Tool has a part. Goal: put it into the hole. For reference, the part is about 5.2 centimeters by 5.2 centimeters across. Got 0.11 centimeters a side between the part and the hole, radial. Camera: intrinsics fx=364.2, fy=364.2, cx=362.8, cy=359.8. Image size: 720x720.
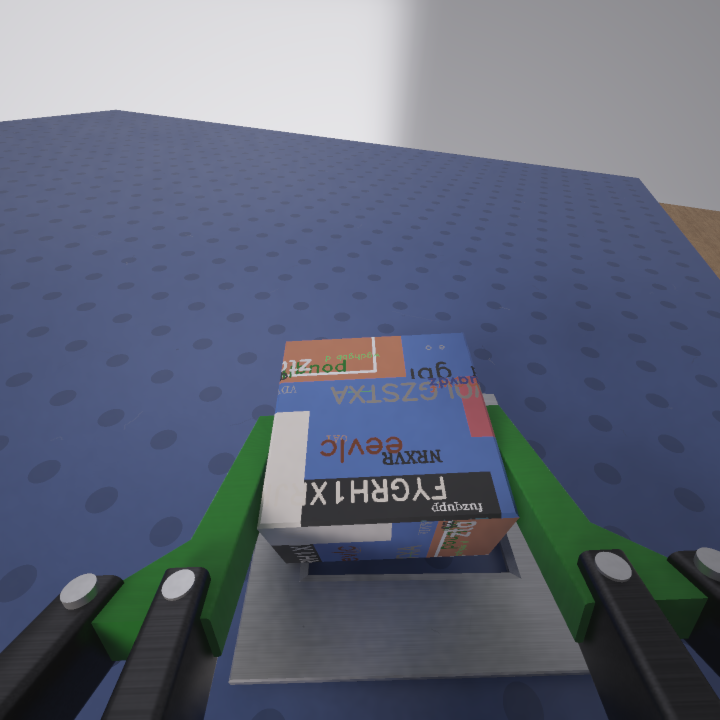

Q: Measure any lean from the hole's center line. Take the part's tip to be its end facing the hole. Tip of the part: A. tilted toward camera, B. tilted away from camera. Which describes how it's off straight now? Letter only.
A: B

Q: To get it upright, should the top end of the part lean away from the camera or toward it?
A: away

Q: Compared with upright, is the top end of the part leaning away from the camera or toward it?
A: toward

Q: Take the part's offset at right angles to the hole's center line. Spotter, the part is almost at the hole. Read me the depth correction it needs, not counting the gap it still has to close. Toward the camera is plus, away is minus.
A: -1 mm

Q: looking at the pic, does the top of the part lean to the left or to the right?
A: left

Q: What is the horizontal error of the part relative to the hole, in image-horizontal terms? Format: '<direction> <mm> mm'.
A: left 7 mm

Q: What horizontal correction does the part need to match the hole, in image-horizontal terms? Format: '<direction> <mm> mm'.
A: right 7 mm
